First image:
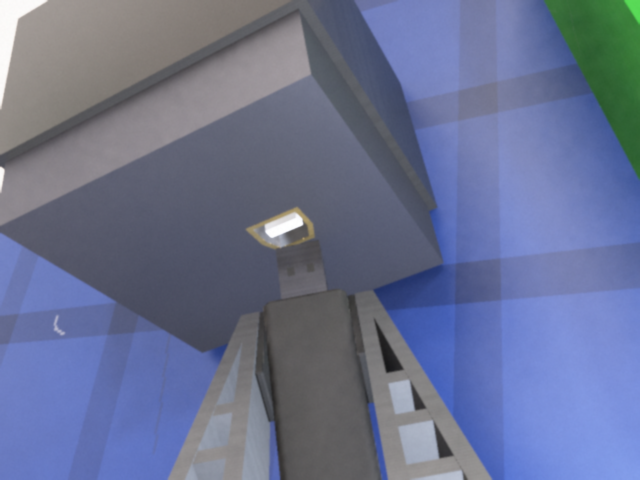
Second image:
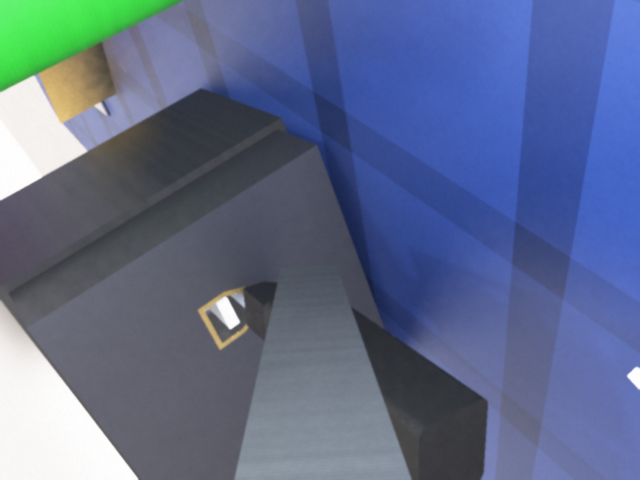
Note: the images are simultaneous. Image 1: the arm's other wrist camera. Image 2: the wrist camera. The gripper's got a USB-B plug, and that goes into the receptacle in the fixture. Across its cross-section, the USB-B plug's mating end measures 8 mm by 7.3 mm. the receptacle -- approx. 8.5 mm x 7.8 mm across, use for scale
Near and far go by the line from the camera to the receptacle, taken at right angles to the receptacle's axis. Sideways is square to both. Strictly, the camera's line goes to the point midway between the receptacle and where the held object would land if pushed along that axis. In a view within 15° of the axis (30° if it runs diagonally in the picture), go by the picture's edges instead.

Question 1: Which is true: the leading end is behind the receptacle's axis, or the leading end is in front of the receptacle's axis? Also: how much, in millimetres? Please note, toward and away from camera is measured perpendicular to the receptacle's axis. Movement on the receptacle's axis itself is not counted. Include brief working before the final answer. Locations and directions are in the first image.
The first image: leading end at (300, 254), receptacle at (284, 231)
The second image: leading end at (261, 300), receptacle at (230, 315)
Let g be the gap along the axis, d the offset away from the first image's camera, and s the offset to the right in the first image
s ≈ 2.3 mm
In the first image it looks 4.5 mm out along the axis: 0.81 g + 0.59 d - 0.01 s = 4.5
In the second image it looks -5.9 mm across the axis (down is positive): -0.77 d - 0.64 s = -5.9
Solving: g = 1.4 mm, d = 5.8 mm
Answer: behind, 5.8 mm
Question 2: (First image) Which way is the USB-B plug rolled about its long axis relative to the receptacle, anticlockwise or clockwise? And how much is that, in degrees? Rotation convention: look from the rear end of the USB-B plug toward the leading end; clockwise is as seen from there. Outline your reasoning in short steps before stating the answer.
Across its leading end, its midline runs from (279, 258) to (321, 250)
Matched to the receptacle, that would run from (281, 261) to (319, 246)
So it's rolled about 18° clockwise
Answer: clockwise, 18°
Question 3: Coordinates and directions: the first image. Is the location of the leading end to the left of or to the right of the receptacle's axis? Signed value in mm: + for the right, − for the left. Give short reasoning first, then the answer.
Leading end at (300, 254), receptacle at (284, 231)
Gap along the axis ≈ 1.4 mm
Pushed straight in, it lands at (299, 248)
Its miss has a component of 12.5 px to the right
Scale that way ≈ 5.48 px/mm
Offset = 12.5 / 5.48 = 2.3 mm
Answer: 2.3
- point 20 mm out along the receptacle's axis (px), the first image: (297, 330)
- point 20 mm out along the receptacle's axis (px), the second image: (284, 364)
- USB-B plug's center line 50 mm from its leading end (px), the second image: (440, 446)
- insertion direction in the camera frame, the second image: [-0.55, -0.32, 0.78]
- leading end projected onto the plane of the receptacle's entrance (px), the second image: (257, 297)
